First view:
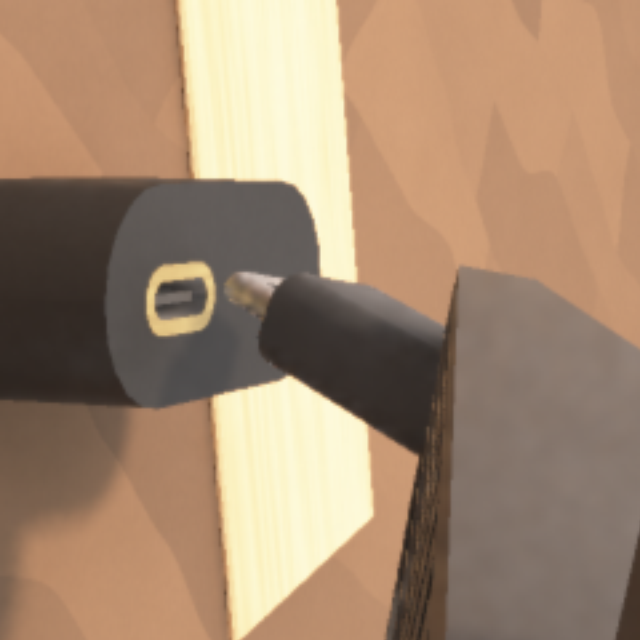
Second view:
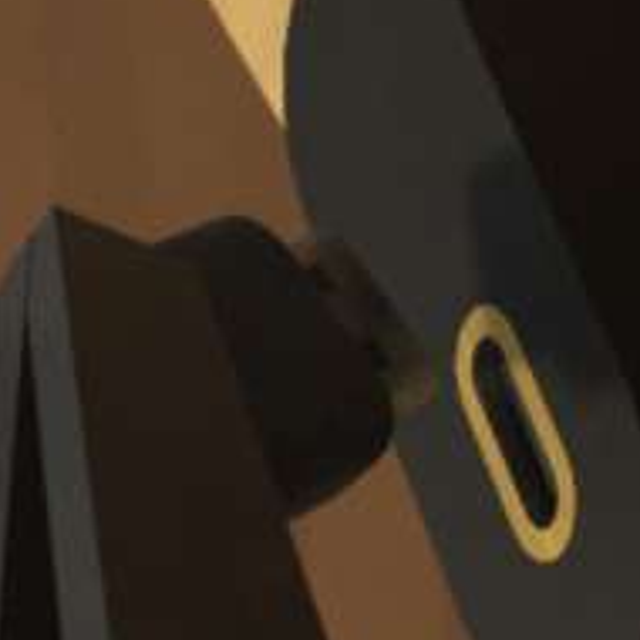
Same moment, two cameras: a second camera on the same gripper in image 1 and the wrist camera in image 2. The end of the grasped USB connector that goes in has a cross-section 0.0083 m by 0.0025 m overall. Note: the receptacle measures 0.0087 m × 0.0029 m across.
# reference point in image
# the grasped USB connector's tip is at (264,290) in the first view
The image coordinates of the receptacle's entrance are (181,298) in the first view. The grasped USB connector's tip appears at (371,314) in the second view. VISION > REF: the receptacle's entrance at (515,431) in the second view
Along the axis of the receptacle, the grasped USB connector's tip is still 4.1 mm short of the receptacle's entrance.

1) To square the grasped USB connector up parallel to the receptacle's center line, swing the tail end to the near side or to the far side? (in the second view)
far side
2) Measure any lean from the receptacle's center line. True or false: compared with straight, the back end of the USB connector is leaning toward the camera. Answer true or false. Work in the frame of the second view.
true
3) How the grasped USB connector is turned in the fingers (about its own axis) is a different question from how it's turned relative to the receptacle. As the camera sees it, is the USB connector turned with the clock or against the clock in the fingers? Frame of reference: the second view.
with
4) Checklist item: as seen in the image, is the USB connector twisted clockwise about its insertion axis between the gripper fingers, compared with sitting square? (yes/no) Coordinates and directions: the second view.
Yes
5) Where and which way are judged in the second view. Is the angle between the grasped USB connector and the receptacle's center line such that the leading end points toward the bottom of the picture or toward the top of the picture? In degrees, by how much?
up, 12.4°
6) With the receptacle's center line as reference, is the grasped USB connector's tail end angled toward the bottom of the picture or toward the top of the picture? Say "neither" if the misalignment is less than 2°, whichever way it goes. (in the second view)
down
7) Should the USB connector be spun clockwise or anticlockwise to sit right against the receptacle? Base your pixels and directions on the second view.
anticlockwise
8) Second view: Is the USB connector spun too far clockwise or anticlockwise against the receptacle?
clockwise
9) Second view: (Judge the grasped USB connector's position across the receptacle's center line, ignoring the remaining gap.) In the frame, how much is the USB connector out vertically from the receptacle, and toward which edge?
5 mm, toward the top edge
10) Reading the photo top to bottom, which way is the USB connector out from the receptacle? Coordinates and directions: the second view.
Toward the top
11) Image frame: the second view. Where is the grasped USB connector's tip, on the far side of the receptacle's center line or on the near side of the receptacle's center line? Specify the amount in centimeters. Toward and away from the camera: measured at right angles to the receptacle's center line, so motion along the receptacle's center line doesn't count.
far side, 0.4 cm
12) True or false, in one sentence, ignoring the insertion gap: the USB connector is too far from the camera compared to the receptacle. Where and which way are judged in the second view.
True, it is too far from the camera.
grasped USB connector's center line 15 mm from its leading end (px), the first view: (381,359)
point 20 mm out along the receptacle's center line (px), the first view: (425,308)
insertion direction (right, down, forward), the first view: [-0.94, -0.01, 0.35]
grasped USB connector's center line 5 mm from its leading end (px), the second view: (305,344)
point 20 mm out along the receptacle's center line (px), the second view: (48,463)
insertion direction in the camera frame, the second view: [0.92, -0.01, 0.40]
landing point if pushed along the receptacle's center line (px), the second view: (459,310)
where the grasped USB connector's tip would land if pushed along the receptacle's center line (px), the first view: (218,288)
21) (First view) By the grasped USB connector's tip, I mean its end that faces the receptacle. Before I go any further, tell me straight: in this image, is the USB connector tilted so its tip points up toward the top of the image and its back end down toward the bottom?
Yes
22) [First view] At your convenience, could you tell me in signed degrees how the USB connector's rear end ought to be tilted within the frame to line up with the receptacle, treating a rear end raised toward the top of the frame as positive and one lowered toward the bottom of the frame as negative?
+18.3°
